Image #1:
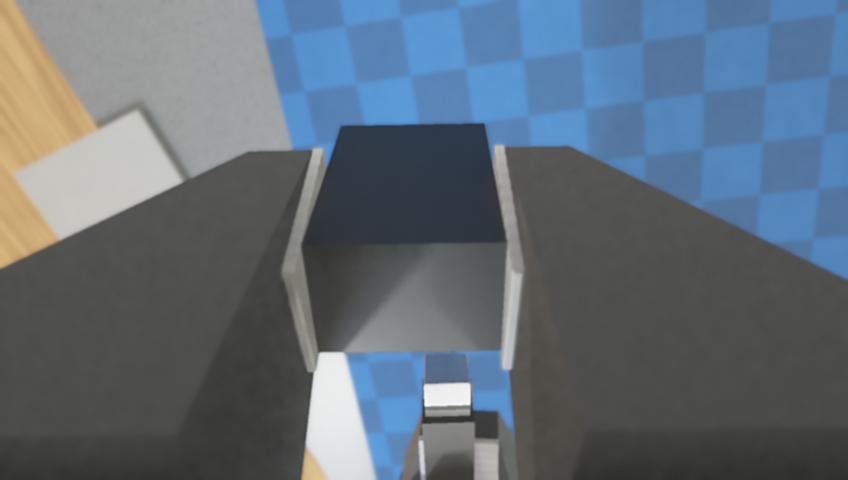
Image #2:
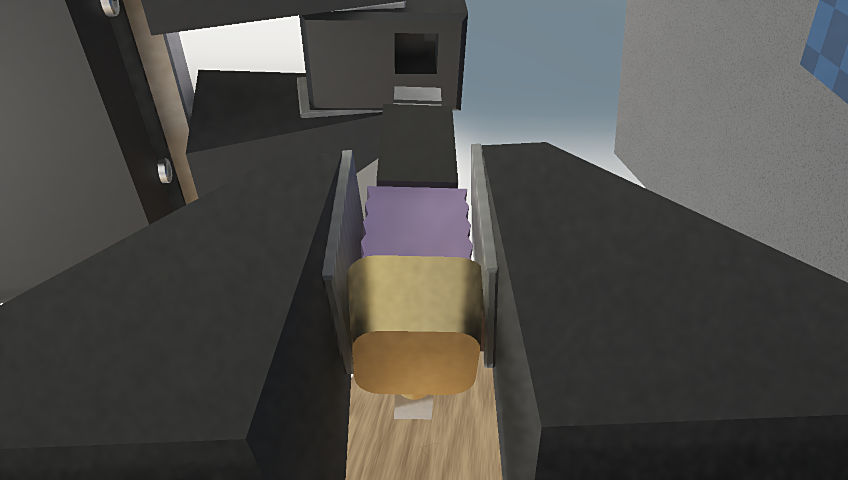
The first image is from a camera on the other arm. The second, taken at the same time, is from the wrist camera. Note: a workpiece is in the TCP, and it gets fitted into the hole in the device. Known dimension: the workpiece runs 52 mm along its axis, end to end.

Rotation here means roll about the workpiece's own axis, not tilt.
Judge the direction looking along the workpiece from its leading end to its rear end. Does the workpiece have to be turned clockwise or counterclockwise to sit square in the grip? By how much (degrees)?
Clockwise, 5 degrees

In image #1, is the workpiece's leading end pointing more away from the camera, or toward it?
Toward

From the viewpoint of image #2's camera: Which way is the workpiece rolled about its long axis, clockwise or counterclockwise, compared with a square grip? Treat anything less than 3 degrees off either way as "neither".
Clockwise

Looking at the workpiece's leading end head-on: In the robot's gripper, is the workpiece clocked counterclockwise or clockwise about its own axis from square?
Counterclockwise

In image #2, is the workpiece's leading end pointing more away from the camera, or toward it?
Away

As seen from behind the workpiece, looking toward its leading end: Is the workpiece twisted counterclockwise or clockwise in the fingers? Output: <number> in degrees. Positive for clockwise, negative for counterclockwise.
5
